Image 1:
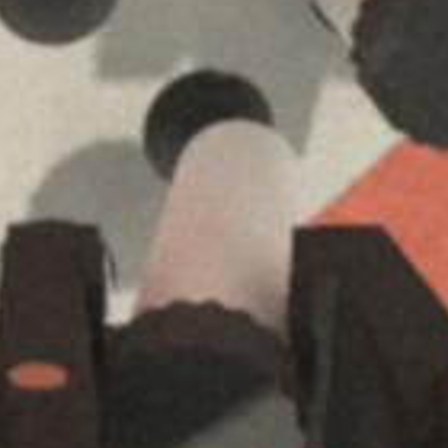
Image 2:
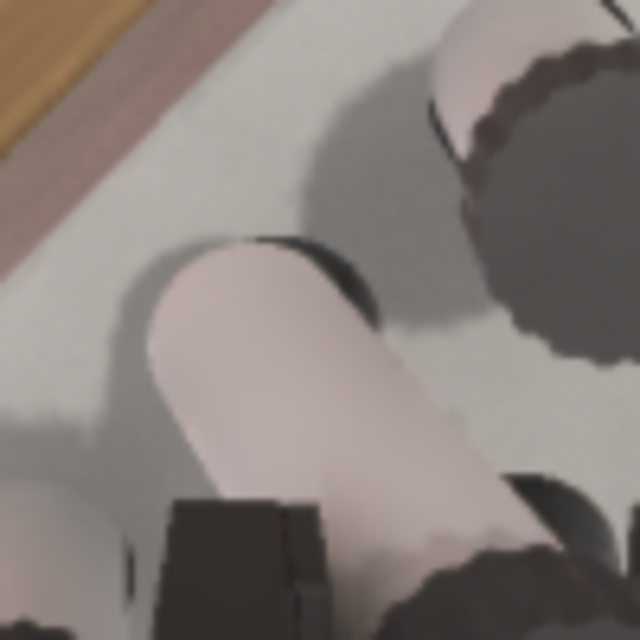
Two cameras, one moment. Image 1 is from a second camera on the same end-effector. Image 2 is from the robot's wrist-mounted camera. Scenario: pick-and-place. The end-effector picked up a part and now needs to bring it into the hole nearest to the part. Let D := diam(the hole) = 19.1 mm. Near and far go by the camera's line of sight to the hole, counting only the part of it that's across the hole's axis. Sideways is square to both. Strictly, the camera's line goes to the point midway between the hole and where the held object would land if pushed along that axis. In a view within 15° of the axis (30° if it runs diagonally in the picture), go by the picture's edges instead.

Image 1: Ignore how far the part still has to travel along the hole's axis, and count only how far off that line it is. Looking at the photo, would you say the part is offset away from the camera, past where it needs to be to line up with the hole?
Yes
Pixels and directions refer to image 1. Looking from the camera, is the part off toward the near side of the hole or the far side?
Far side
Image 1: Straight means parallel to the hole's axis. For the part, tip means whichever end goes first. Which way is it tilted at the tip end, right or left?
right
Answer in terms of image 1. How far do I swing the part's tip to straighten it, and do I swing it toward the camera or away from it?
5°, toward the camera
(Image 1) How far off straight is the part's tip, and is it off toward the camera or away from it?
5°, away from the camera
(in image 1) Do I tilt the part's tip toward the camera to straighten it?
Yes.
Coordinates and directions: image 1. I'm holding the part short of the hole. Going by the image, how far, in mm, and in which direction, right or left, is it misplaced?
1.5 mm, right
